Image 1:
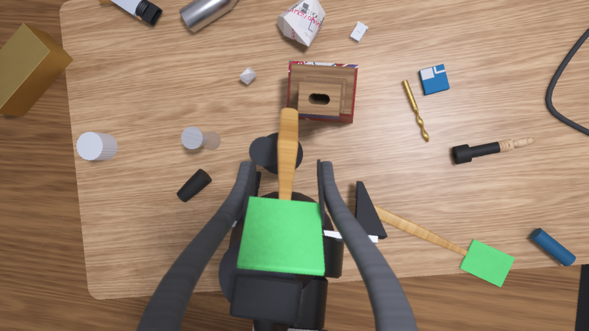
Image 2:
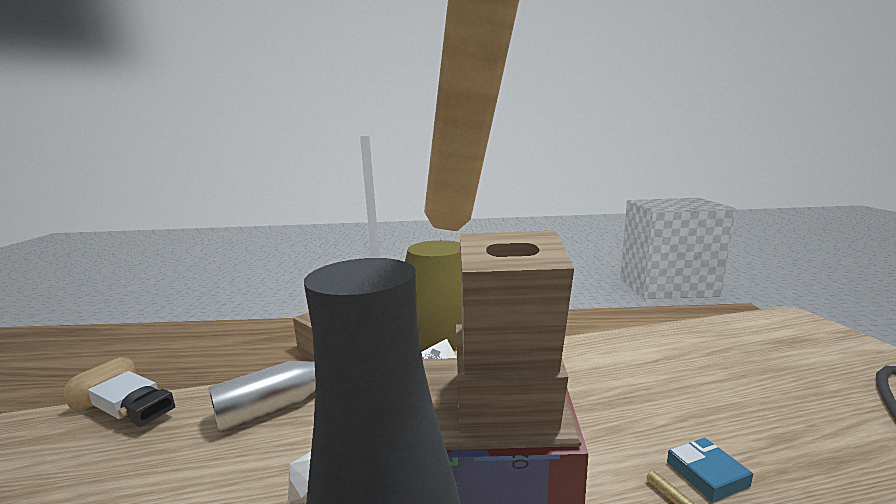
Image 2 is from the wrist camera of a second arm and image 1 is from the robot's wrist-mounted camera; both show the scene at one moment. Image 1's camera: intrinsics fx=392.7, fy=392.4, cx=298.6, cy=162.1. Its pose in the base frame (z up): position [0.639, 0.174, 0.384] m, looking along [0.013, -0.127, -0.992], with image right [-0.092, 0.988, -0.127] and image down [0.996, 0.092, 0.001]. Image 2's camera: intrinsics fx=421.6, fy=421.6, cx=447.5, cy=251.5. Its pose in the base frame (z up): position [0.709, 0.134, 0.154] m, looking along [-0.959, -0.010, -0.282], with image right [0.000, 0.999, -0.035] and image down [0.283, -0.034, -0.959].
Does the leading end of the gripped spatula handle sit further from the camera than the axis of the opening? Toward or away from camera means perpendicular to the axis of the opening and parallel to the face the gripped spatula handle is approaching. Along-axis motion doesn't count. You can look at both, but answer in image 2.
no
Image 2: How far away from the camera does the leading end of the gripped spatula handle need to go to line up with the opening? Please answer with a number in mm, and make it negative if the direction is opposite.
9
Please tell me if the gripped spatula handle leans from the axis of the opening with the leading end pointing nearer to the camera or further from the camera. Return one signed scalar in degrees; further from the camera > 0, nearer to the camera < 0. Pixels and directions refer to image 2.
15.3
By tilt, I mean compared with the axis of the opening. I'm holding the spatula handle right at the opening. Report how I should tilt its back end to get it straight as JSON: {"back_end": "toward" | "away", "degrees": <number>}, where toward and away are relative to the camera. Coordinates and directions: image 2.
{"back_end": "away", "degrees": 15.3}
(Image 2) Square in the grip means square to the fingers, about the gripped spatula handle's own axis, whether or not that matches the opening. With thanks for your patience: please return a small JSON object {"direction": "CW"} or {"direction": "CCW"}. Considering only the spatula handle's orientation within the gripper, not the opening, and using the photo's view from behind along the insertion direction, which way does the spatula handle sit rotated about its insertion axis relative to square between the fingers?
{"direction": "CW"}
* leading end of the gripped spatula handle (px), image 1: (289, 109)
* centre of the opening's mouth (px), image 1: (319, 99)
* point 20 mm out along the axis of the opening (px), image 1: (316, 101)
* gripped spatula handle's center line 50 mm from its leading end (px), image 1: (287, 145)
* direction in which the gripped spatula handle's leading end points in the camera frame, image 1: [0.00, -0.51, 0.86]
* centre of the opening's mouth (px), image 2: (512, 249)
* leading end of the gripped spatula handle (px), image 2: (445, 226)
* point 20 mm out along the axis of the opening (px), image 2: (516, 179)
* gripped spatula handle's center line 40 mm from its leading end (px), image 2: (473, 60)
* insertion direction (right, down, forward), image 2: [0.03, 0.86, 0.50]
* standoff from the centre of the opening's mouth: 11 mm
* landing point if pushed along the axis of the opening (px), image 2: (447, 265)
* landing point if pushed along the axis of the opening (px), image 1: (292, 107)
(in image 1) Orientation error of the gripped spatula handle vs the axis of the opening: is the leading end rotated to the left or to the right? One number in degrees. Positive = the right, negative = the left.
-8.0
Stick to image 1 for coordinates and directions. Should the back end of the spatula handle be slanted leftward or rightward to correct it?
It should be slanted leftward.
